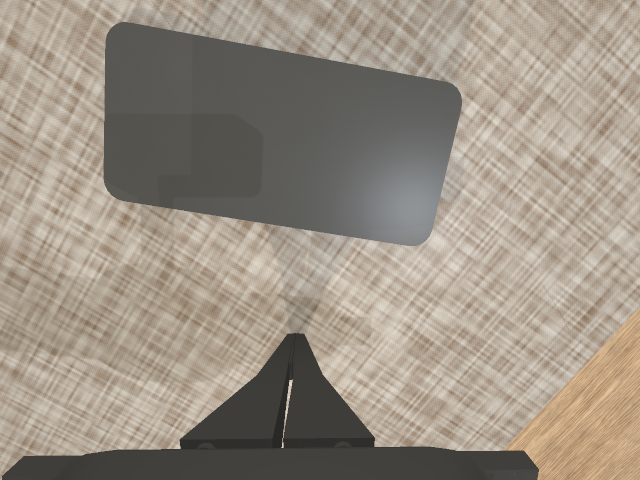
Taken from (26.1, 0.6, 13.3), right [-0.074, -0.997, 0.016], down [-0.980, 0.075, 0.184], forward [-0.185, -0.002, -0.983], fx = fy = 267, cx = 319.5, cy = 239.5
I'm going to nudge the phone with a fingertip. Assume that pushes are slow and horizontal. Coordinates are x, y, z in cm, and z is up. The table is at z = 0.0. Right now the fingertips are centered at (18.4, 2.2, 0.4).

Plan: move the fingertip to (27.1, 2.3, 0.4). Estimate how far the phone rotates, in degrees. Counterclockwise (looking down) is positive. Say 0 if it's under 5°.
0
